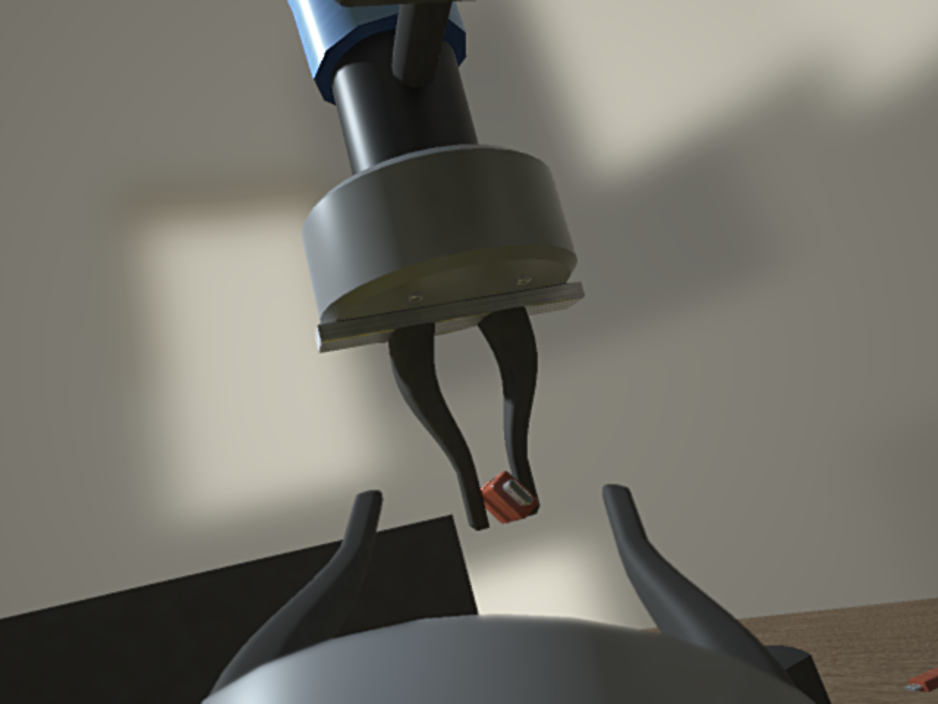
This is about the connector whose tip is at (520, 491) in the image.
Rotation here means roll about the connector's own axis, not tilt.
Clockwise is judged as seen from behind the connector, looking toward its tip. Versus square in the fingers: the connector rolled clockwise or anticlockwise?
clockwise

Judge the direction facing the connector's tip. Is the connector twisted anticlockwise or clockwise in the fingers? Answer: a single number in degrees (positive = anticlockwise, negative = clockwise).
+31

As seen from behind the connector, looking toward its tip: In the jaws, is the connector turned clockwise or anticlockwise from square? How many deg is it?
clockwise, 31 deg

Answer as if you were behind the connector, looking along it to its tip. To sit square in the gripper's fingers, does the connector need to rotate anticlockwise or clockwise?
anticlockwise
